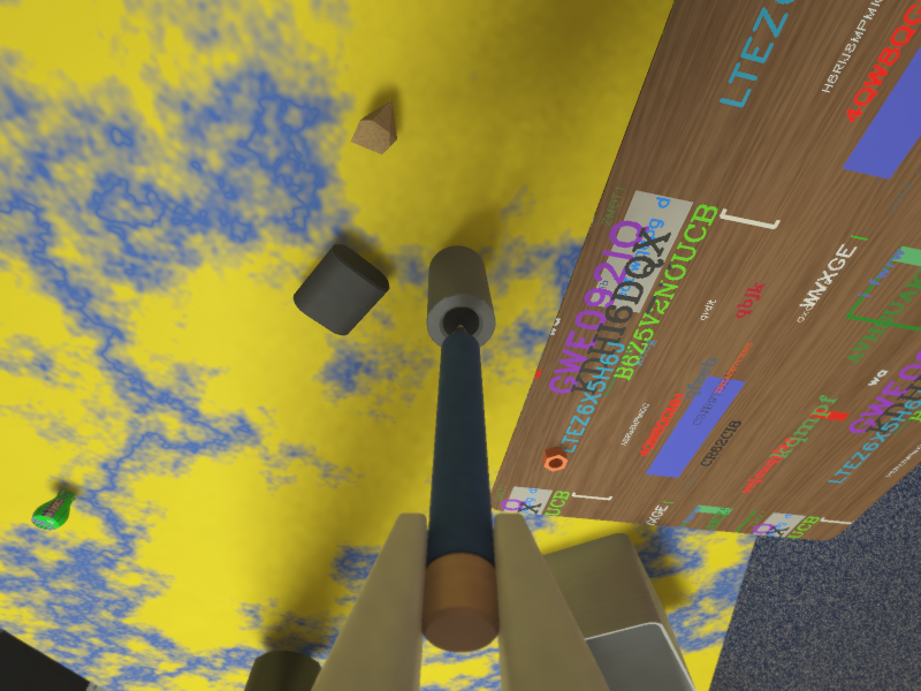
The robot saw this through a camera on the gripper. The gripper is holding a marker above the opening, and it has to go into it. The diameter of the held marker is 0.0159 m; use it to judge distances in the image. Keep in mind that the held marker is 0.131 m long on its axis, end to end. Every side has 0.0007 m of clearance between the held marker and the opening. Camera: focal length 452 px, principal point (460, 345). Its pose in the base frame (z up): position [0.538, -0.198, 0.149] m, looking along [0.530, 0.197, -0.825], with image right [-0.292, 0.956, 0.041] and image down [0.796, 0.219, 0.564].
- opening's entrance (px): (461, 324)
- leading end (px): (460, 326)
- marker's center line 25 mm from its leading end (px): (460, 355)
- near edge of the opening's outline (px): (460, 308)
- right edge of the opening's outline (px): (480, 323)
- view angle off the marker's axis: 28°
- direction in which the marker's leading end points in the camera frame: [0.00, -0.50, 0.86]
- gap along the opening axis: 4.8 mm
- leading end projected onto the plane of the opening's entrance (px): (460, 320)
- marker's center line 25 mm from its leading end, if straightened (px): (463, 359)
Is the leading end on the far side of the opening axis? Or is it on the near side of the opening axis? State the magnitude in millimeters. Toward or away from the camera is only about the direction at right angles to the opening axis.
2.2 mm to the near side
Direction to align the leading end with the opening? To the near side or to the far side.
far side
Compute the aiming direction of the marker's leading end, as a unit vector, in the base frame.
[0.06, 0.06, -1.00]
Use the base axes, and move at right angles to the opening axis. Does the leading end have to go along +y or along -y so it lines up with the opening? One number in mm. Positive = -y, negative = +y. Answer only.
-1.2
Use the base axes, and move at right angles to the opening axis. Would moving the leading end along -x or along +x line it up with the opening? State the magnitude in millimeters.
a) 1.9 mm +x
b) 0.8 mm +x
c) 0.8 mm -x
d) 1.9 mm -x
a
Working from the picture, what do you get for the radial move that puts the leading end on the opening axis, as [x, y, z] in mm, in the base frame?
[1.9, 1.2, 0.0]
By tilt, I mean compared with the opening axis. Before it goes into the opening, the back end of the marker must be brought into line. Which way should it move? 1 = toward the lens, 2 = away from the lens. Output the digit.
2
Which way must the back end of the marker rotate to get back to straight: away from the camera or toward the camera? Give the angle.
Away from the camera, 4°
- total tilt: 5°
